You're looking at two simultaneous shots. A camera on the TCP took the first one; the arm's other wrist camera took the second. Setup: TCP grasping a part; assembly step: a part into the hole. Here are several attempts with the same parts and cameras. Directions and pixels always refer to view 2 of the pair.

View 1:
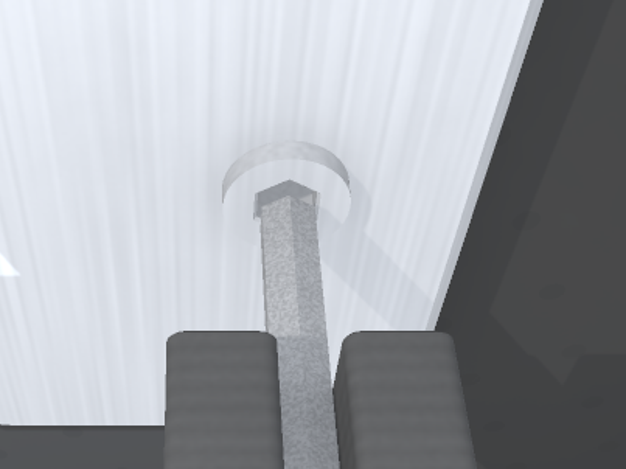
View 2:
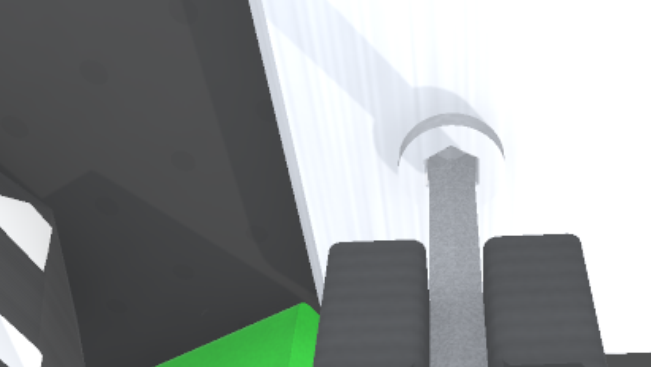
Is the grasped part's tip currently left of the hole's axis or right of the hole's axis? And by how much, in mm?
0 mm

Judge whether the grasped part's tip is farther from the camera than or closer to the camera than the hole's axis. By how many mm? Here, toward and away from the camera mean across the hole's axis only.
0 mm

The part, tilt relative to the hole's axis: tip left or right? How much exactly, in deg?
0°

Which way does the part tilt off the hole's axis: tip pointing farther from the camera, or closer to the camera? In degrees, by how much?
0°
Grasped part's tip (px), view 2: (452, 177)

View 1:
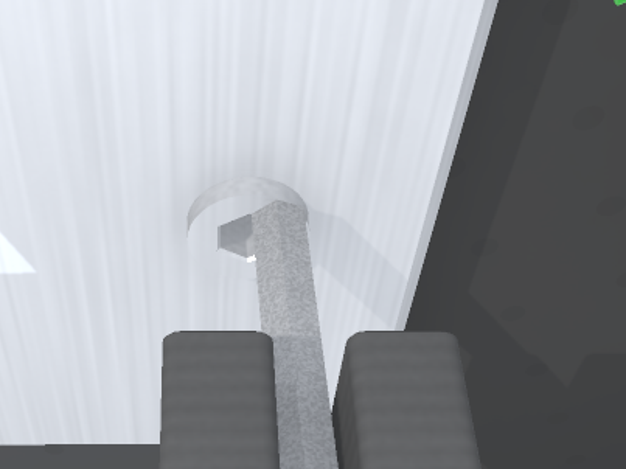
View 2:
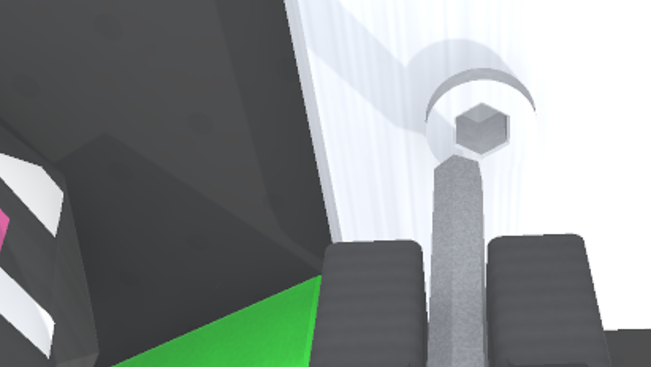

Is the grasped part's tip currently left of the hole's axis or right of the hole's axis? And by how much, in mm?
3 mm left

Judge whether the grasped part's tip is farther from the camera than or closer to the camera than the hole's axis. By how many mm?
5 mm farther

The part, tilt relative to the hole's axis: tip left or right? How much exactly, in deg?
1° right

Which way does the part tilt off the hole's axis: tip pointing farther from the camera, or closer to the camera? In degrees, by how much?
1° closer
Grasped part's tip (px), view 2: (458, 173)

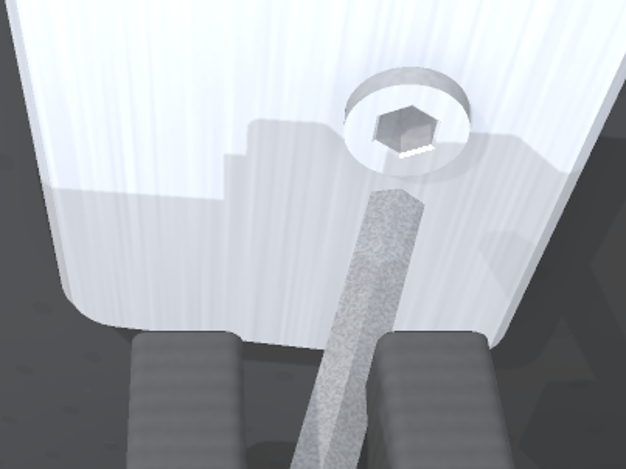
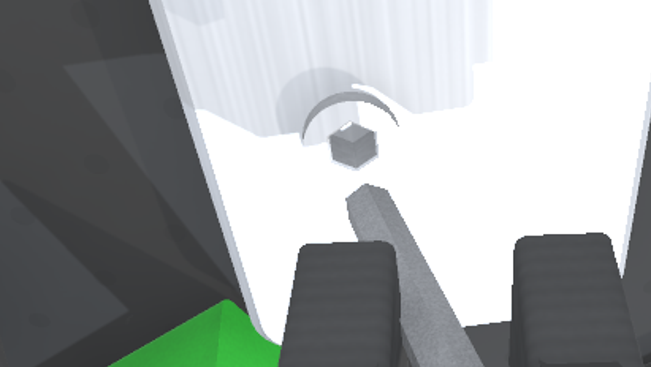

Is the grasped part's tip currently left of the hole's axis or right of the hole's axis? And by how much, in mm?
1 mm right

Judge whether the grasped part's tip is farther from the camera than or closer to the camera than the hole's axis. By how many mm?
1 mm farther

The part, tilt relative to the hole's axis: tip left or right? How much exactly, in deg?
10° left

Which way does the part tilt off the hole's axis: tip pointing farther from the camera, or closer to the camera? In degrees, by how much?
4° farther
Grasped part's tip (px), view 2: (367, 203)

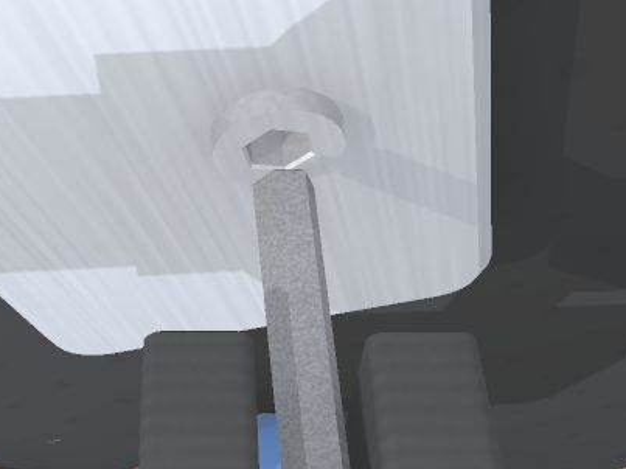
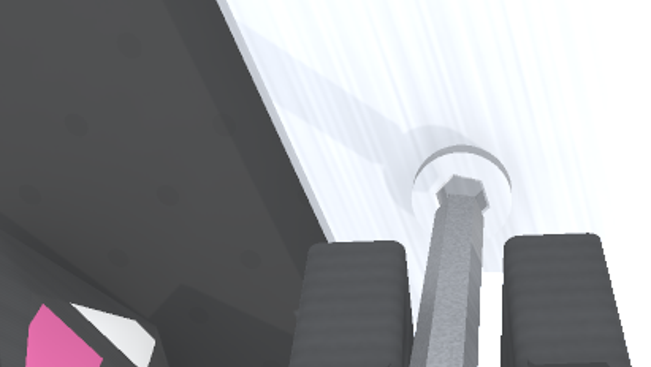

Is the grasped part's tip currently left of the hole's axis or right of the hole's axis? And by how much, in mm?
0 mm

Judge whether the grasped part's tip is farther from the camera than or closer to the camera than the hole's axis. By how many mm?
0 mm

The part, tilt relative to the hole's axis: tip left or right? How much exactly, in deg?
0°

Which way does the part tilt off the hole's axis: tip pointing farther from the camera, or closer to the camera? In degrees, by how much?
0°
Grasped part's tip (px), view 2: (459, 213)

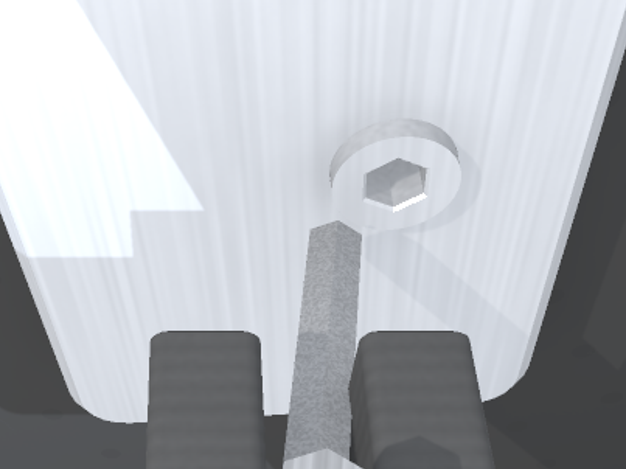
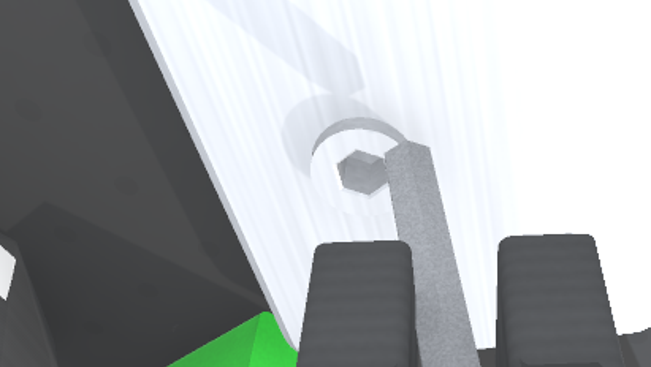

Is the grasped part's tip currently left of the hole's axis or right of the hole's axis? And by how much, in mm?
5 mm right

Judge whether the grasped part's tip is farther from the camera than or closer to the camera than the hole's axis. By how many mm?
6 mm closer

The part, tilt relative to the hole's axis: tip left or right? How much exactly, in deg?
10° left

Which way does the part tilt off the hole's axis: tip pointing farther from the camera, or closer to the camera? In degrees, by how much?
8° closer
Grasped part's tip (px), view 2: (407, 157)
